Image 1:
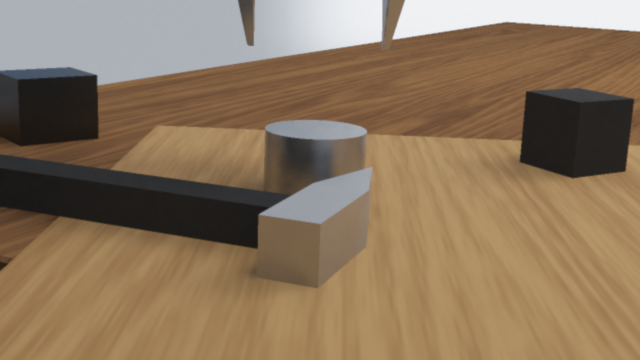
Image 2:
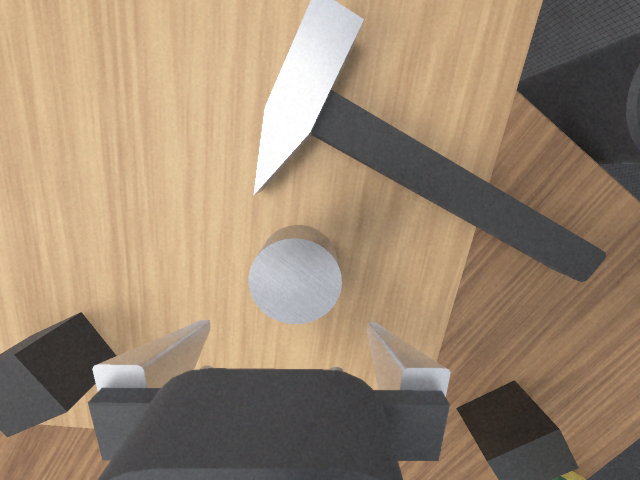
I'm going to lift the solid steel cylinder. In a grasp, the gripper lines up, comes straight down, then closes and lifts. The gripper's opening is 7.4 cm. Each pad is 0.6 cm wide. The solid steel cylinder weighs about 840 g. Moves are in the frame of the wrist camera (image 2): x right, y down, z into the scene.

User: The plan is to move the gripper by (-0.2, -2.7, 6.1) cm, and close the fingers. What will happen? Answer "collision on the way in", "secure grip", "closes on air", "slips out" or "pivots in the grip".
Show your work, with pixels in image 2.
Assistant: Open fingertips: (244, 258) and (349, 261)
Their height above the table: 2.0 cm
Way in: clear.
The fingers overlap it by 1.8 cm from their tips.
Width at the pads: 5.9 cm
Once gripped, the pads press on it about 5° from head-on.
Weight: about 840 g
Center of mass: (297, 271), 0.9 cm horizontally from the middle of where it's gripped
The pads can hold that.
Answer: secure grip

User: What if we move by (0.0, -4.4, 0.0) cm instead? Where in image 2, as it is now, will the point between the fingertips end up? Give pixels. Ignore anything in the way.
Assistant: (289, 231)

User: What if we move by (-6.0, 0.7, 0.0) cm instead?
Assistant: (162, 340)
